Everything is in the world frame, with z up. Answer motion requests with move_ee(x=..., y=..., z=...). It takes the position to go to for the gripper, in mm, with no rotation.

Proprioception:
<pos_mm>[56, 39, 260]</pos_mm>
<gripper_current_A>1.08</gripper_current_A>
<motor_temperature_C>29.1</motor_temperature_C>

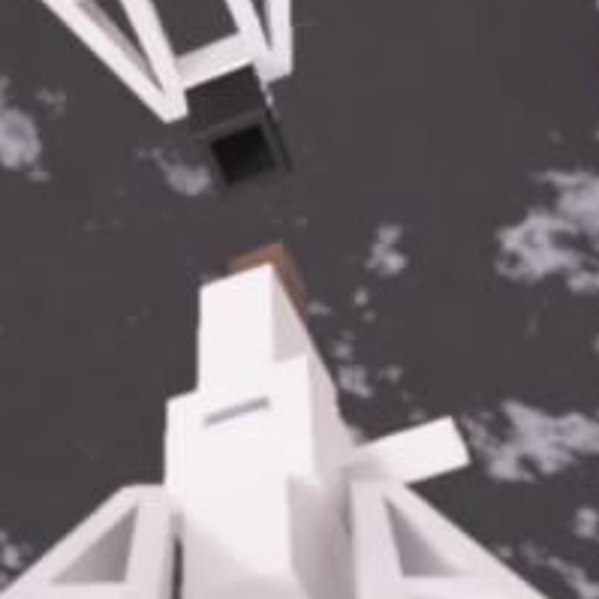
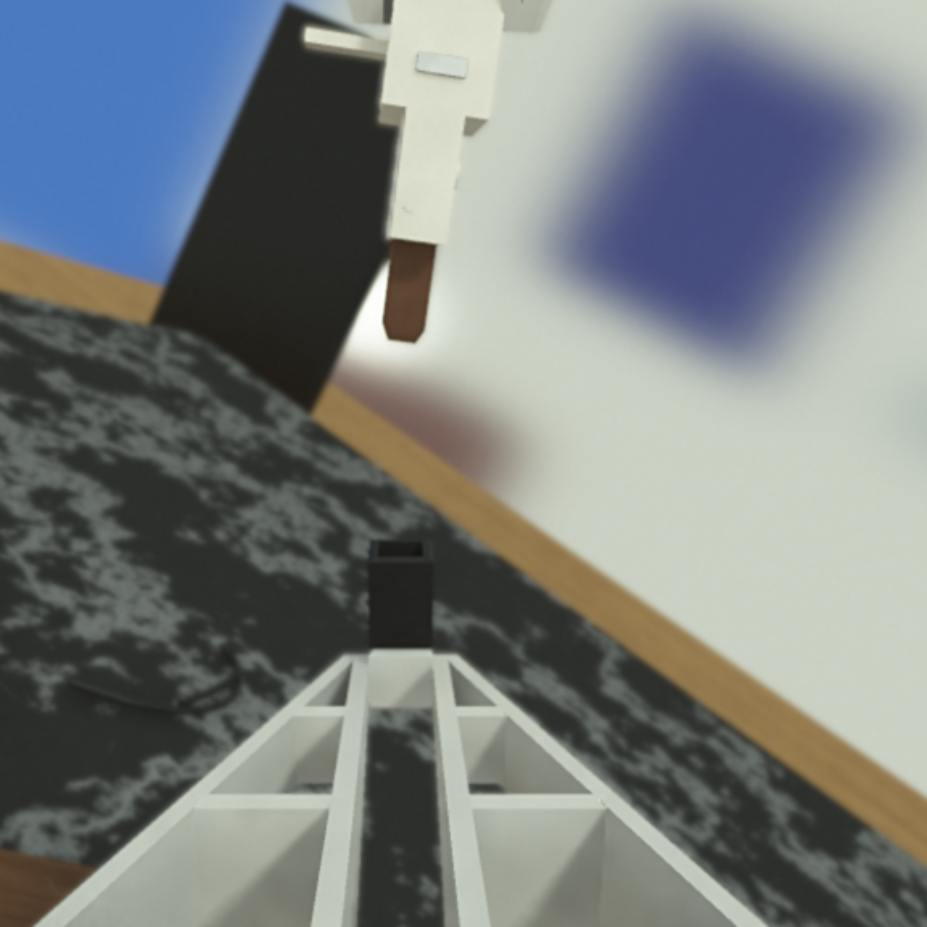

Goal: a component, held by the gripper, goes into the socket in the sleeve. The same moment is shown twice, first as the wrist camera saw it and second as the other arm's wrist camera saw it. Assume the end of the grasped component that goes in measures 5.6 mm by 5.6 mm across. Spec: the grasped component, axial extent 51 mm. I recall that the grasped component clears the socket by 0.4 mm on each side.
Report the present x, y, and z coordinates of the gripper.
[56, 39, 260]
